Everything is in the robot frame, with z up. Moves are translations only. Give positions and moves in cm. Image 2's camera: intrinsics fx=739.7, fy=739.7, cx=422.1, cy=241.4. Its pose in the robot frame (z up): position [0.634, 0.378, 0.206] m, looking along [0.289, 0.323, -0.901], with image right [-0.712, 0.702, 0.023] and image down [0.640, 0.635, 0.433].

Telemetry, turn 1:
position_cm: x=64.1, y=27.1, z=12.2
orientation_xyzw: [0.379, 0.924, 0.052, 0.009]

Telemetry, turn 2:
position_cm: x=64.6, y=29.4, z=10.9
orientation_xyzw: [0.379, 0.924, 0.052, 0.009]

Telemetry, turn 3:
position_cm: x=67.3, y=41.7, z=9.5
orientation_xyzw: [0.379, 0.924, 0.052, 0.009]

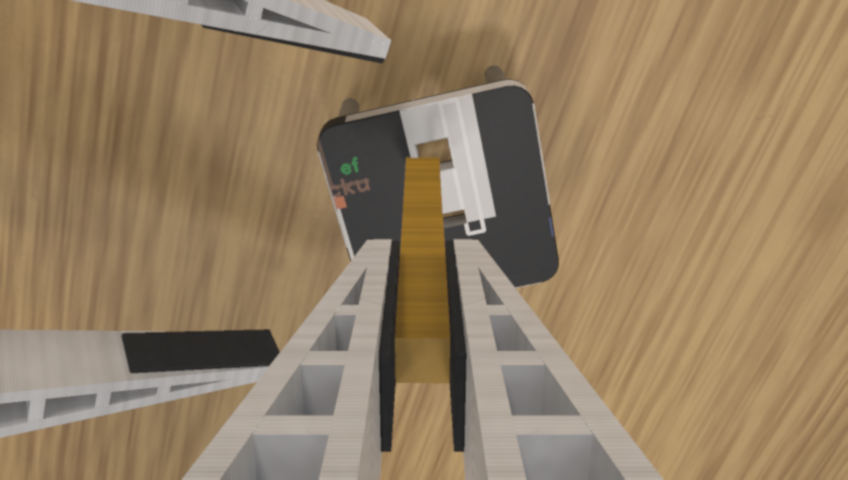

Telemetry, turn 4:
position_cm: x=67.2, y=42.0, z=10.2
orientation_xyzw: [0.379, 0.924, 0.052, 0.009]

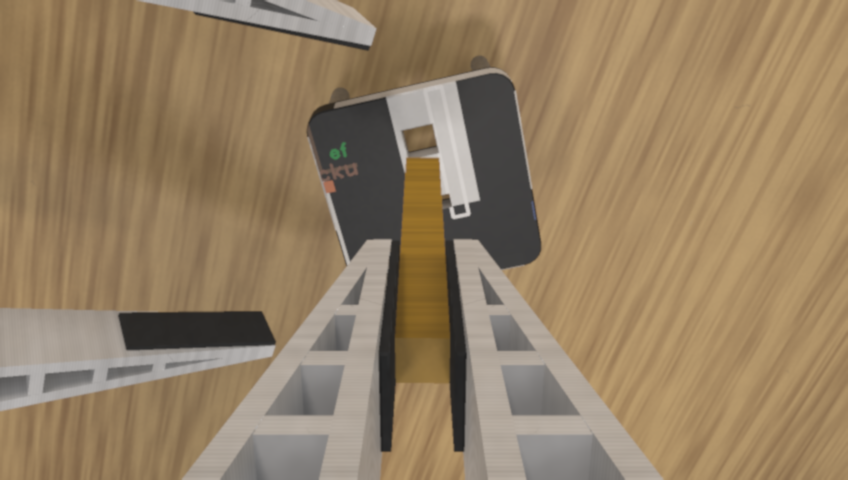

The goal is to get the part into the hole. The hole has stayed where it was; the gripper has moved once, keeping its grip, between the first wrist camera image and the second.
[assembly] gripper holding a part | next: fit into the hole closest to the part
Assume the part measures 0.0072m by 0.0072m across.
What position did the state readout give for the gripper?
x=67.2, y=42.0, z=10.2
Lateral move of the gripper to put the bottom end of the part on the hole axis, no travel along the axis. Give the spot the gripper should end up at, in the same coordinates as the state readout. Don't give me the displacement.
x=67.2, y=41.9, z=10.2
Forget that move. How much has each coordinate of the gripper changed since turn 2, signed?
x=2.6, y=12.6, z=-0.7
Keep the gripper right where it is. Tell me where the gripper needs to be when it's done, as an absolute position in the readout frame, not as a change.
x=67.2, y=42.0, z=10.2
